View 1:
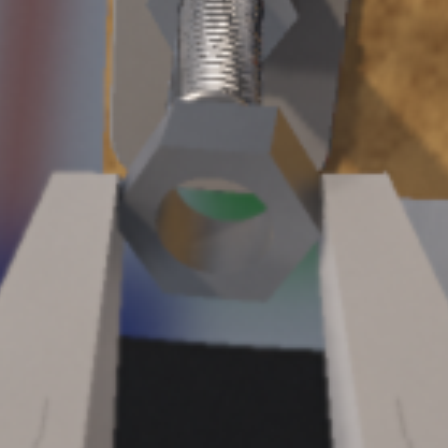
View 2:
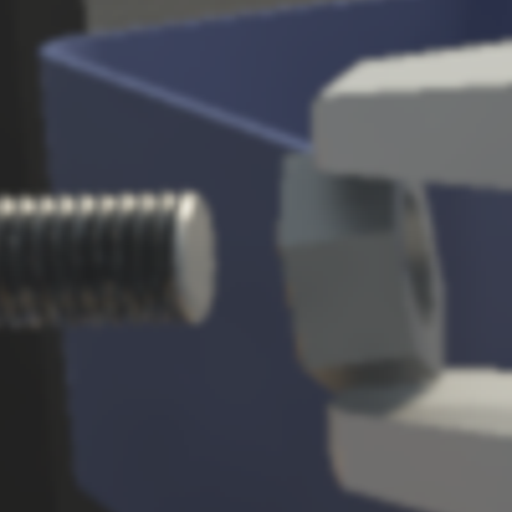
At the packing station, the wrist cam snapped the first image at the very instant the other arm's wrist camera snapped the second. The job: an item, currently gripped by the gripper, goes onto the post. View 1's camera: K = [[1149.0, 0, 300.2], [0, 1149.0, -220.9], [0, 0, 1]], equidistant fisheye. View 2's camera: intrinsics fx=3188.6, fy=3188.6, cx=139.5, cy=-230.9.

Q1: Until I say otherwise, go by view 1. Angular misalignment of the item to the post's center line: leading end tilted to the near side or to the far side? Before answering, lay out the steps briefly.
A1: Leading end at (226, 176)
10 mm back along its center line: (214, 226)
If it were straight, that would be at (223, 230)
The difference has a component of 3.1 px to the near side
At about 7.43 px/mm, that's 3.1 / 7.43 = 0.4 mm
Its rear end leans asin(0.4 / 10) = 2° that way, so its leading end points to the far side
Answer: Far side

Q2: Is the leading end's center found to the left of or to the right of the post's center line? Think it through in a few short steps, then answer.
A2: Leading end at (226, 176), post at (212, 133)
Gap along the axis ≈ 9.6 mm
Pushed straight on, it lands at (229, 129)
Its miss has a component of 16.5 px right
Scale that way ≈ 8.44 px/mm
Offset = 16.5 / 8.44 = 2.0 mm
Answer: Right

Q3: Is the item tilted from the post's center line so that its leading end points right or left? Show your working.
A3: Leading end at (226, 176)
10 mm back along its center line: (214, 226)
If it were straight, that would be at (223, 230)
The difference has a component of 9.7 px left
At about 9.66 px/mm, that's 9.7 / 9.66 = 1.0 mm
Its rear end leans asin(1.0 / 10) = 6° that way, so its leading end points right
Answer: Right

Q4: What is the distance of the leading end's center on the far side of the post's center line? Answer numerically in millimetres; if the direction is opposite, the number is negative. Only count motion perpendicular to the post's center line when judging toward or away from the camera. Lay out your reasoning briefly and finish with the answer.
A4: View 1: leading end at (226, 176), post at (212, 133)
View 2: leading end at (306, 275), post at (198, 257)
Let g be the gap along the axis, d the offset away from view 1's camera, and s the offset to the right in view 1
s ≈ 2.0 mm
In view 1 it looks 4.7 mm out along the axis: 0.55 g + 0.84 d - 0.01 s = 4.7
In view 2 it looks 9.6 mm out along the axis: 0.97 g - 0.24 d + 0.06 s = 9.6
Solving: g = 9.6 mm, d = -0.7 mm
Answer: -0.7
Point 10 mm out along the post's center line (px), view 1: (208, 181)
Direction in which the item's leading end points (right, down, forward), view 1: [0.07, -0.22, 0.97]
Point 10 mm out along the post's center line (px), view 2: (307, 255)
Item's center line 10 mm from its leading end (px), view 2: (416, 260)
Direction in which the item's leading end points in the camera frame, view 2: [-0.96, 0.17, 0.23]
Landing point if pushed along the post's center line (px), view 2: (202, 277)

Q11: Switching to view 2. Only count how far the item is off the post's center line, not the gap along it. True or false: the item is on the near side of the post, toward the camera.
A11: False

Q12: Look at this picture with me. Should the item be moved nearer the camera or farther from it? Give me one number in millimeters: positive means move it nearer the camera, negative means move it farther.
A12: +1.1 mm
